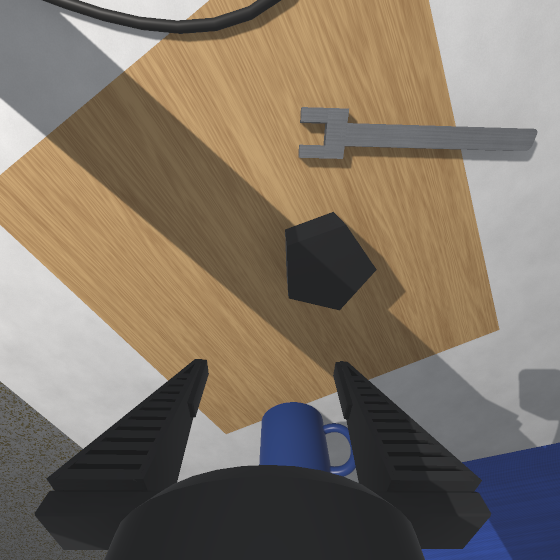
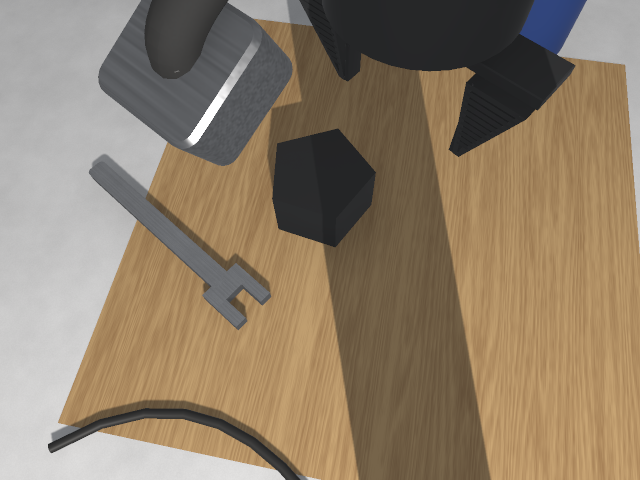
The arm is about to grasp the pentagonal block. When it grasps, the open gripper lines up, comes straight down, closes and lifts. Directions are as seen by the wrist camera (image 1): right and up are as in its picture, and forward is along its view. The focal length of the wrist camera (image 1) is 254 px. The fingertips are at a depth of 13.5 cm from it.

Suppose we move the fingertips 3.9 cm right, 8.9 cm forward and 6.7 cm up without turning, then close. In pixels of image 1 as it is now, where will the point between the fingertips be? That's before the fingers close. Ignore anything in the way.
(318, 257)

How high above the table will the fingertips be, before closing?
1.1 cm

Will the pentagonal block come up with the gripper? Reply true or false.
false

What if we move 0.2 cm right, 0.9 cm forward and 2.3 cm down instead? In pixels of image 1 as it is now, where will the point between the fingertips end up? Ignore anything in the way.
(275, 403)
